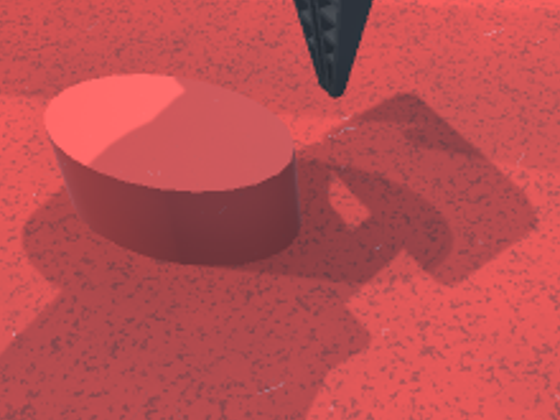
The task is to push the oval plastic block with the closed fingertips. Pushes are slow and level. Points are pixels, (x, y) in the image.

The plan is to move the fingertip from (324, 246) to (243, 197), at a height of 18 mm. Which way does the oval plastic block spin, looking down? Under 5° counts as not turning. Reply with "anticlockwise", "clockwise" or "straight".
straight
